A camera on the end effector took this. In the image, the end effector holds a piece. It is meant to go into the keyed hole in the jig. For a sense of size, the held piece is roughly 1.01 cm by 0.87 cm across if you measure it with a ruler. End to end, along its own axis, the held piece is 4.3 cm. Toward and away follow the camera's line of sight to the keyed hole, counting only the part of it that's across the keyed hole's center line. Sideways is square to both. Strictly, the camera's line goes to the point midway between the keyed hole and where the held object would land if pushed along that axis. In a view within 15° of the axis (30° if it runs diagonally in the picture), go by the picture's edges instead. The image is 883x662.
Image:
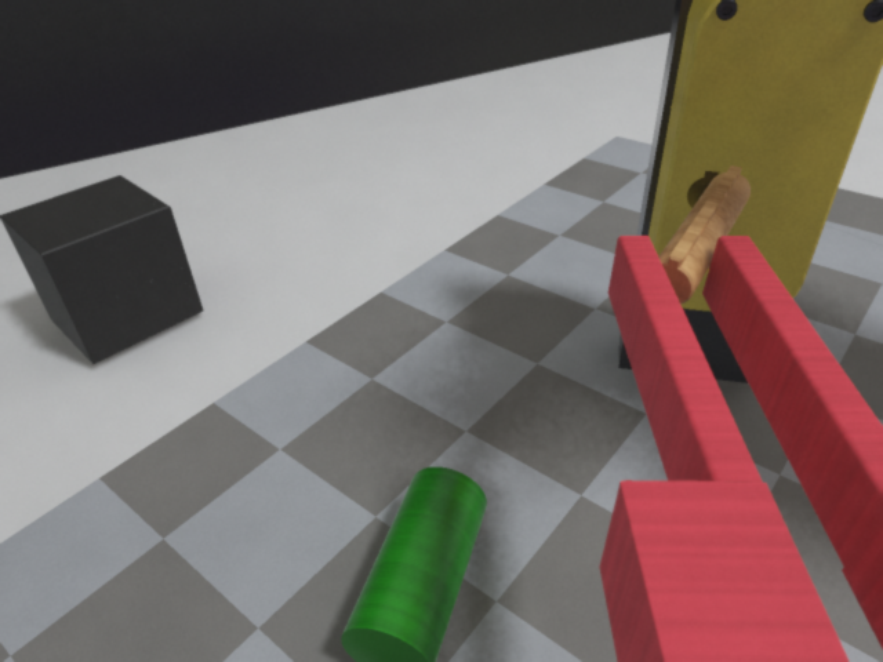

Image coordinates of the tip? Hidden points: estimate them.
[729, 190]

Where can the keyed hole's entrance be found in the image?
[707, 194]

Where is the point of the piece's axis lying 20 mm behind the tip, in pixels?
[704, 230]

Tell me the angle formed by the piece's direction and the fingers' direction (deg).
31

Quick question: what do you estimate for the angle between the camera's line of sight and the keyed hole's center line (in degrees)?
27

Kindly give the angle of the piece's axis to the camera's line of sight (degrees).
26

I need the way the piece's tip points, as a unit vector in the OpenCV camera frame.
[0.54, -0.55, 0.64]

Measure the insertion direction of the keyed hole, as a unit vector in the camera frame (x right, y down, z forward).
[0.22, -0.61, 0.76]

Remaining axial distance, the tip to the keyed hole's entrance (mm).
22.9 mm

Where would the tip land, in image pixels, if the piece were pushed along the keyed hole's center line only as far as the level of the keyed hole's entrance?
[719, 149]

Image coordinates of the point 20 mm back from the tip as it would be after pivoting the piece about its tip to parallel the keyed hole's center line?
[740, 234]

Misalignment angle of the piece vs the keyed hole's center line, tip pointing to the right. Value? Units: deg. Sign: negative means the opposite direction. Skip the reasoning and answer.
18

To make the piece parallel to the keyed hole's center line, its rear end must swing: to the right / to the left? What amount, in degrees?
18 degrees right

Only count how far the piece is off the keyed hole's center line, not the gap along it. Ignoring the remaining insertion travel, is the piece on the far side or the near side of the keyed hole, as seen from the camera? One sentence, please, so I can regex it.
It is on the near side.

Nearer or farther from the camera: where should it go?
farther

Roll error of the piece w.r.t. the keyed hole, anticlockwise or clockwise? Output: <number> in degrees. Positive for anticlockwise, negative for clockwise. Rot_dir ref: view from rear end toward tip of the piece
-2
